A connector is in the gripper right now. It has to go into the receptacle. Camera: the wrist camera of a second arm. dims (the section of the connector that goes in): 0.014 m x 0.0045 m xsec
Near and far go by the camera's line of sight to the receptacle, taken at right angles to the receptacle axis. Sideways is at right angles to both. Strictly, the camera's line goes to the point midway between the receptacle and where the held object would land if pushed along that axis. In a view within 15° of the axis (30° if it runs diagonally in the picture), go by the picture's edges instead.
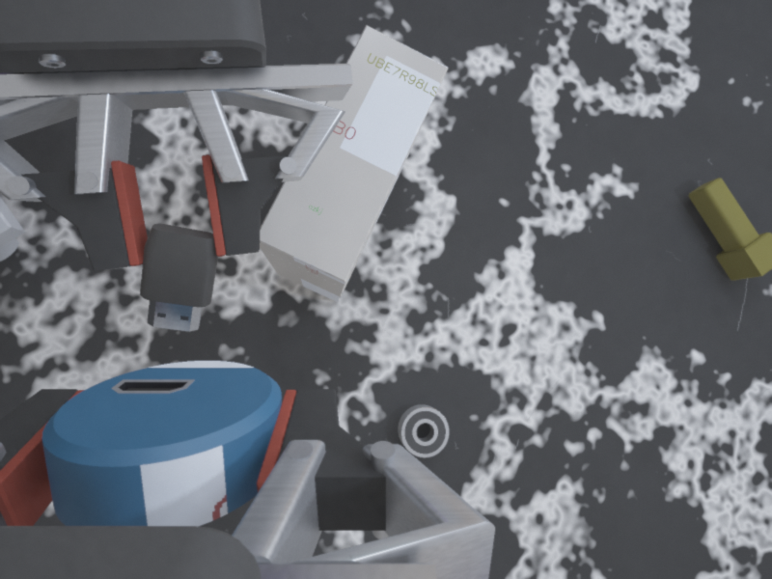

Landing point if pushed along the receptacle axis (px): (173, 335)
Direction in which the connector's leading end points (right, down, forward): [-0.25, 0.92, 0.31]
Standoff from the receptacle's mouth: 3 mm
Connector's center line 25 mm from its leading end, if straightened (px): (164, 242)

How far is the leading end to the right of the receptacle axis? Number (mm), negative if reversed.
6

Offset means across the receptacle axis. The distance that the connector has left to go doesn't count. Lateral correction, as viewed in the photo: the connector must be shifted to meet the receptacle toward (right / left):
Left
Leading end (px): (173, 326)

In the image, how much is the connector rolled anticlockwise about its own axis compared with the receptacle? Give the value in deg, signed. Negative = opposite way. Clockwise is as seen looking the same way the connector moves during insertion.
14

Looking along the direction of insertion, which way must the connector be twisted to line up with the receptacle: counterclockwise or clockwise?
clockwise

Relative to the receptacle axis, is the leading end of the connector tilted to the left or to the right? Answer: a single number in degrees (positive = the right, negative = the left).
-10

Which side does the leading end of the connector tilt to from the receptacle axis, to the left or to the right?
Left
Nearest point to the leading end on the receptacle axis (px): (150, 374)
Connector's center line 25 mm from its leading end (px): (182, 246)

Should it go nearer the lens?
Yes

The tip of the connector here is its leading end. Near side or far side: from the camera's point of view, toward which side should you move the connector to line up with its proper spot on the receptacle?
Near side

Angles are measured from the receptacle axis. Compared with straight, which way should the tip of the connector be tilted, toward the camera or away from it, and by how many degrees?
Toward the camera, 12°
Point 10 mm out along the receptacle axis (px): (146, 343)
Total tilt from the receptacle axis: 16°
